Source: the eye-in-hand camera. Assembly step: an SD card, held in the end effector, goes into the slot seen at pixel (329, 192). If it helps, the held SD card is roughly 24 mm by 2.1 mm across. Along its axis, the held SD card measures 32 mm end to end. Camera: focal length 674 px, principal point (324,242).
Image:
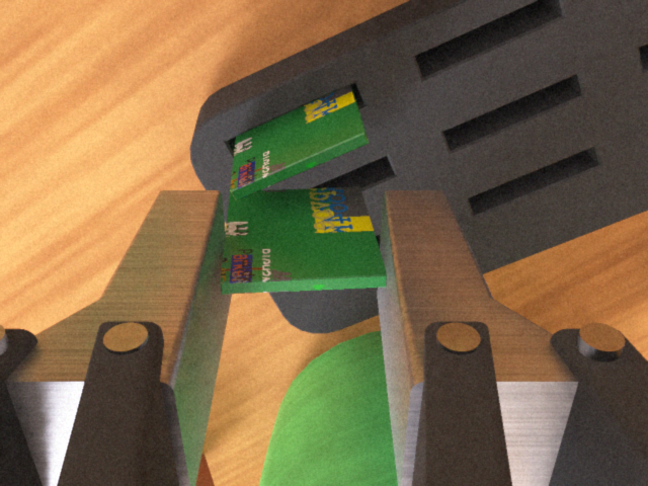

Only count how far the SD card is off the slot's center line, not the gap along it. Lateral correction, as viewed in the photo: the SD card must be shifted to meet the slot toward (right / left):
Right
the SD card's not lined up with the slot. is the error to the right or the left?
to the left
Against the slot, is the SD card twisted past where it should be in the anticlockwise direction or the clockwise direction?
clockwise
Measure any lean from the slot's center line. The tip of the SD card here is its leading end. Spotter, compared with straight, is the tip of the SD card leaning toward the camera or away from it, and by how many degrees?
Away from the camera, 3.3°
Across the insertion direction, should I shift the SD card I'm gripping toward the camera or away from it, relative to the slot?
I should shift it away from the camera.
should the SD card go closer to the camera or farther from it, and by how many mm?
farther from the camera, 4 mm
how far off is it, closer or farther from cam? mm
closer, 4 mm
